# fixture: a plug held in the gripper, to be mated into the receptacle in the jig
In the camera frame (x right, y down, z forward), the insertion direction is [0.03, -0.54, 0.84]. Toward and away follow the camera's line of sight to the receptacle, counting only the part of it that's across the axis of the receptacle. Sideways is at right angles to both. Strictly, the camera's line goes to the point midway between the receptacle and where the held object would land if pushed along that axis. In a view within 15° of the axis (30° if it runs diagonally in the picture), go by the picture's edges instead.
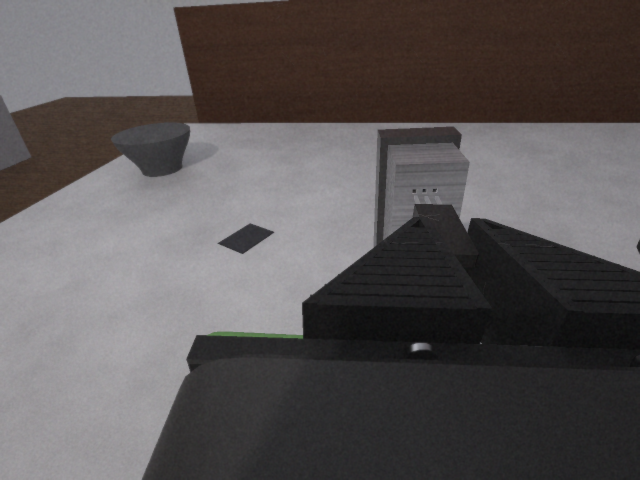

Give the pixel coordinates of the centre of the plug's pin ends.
x=426, y=197
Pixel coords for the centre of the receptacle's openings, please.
x=424, y=191
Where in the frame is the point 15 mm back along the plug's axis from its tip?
x=435, y=219
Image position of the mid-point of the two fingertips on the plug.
x=443, y=243
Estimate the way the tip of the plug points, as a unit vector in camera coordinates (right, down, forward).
[0.04, -0.54, 0.84]
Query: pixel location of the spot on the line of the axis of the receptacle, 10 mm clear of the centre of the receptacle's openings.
x=431, y=204
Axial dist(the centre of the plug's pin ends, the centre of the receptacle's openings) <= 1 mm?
No
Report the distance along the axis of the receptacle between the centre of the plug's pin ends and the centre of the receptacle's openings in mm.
5.5 mm
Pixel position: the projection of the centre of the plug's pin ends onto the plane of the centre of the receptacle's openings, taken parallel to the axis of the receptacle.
x=422, y=190
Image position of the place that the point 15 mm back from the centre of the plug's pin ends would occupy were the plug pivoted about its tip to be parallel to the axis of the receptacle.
x=436, y=219
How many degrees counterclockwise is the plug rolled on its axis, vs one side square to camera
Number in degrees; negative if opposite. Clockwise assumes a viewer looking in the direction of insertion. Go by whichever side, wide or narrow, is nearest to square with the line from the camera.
-29
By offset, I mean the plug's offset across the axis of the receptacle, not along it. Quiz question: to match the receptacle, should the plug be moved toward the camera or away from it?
Away from it
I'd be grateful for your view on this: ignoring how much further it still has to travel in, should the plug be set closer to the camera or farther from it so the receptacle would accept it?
farther
